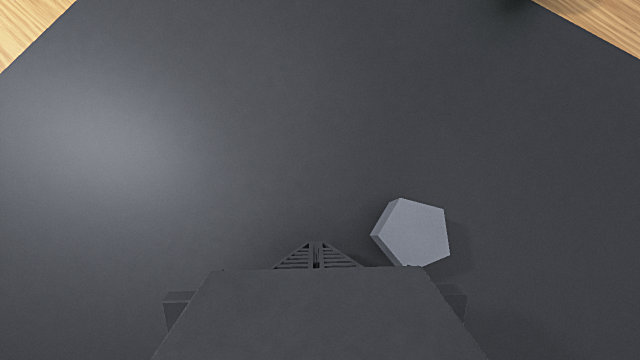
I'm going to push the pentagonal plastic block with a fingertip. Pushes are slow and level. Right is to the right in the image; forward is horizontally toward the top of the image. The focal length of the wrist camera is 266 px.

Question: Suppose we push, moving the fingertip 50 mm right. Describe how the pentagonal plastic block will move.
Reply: It slides, and turns counterclockwise by about 20° (seen from above).

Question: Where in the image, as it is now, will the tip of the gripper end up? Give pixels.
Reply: (408, 253)

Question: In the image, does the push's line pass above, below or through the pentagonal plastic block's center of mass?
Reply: Below it

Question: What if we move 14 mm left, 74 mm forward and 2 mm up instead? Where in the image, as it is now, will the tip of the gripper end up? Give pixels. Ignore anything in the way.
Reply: (292, 123)

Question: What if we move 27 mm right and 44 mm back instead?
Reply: (368, 343)

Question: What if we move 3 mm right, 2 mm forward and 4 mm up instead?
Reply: (321, 250)

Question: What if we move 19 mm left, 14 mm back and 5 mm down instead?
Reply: (281, 280)
